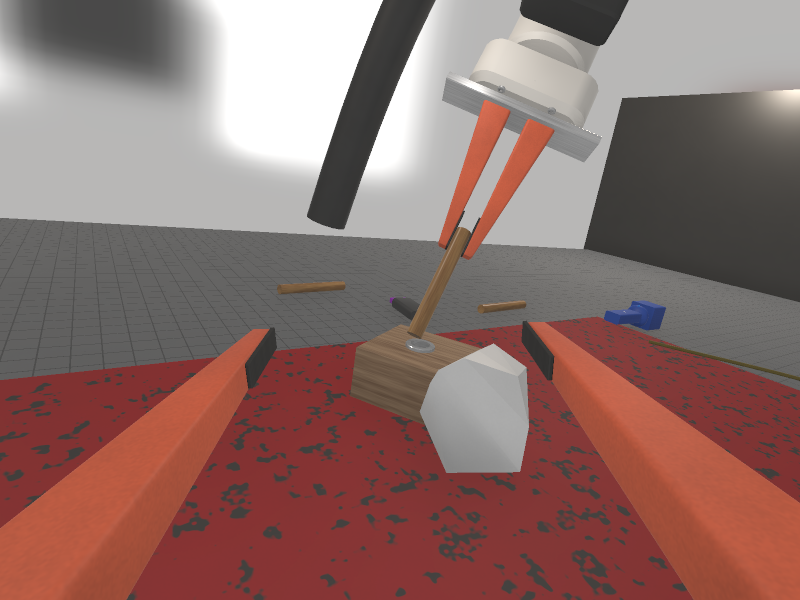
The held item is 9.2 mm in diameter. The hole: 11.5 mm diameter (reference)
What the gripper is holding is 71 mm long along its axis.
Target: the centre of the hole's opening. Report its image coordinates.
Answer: (420, 343)
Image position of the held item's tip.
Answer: (414, 335)
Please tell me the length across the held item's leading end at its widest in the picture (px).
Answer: 16
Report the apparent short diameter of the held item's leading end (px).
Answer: 3
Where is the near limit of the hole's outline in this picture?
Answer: (420, 347)
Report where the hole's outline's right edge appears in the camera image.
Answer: (430, 345)
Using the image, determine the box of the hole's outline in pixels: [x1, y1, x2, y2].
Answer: [410, 340, 430, 347]
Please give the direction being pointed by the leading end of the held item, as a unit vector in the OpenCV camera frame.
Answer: [-0.43, 0.87, -0.23]
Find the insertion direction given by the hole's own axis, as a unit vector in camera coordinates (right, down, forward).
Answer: [-0.15, 0.95, 0.27]
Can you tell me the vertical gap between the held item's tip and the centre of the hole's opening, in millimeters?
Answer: 4.9
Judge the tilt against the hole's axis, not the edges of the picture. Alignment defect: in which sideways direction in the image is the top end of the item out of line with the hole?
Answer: Right
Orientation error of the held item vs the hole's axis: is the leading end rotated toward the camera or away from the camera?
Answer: toward
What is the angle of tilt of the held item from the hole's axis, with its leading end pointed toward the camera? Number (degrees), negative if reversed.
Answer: 30
